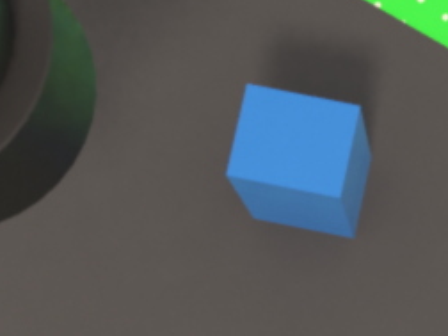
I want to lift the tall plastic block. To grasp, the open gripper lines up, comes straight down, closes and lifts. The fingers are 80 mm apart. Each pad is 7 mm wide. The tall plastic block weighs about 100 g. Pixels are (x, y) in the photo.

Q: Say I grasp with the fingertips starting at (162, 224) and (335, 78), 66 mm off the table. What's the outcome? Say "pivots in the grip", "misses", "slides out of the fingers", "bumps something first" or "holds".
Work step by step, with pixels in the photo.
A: Way in: clear.
The fingers overlap it by 24 mm from their tips.
They meet a corner or a slope.
That's too steep for friction to hold.
Answer: slides out of the fingers
